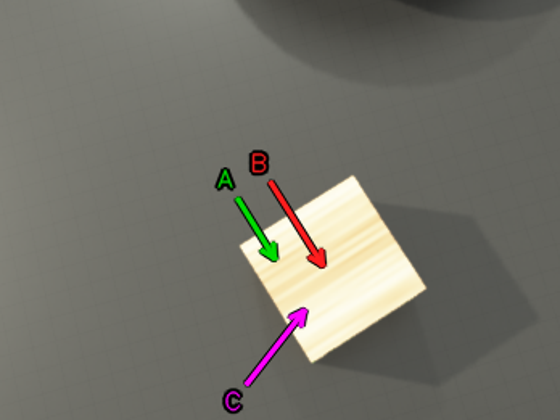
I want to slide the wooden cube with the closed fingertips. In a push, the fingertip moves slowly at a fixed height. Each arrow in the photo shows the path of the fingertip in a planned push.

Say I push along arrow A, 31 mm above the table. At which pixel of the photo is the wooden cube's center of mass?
(331, 273)

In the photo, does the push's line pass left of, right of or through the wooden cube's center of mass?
Left of it

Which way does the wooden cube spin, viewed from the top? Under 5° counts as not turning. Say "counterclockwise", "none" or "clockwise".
counterclockwise
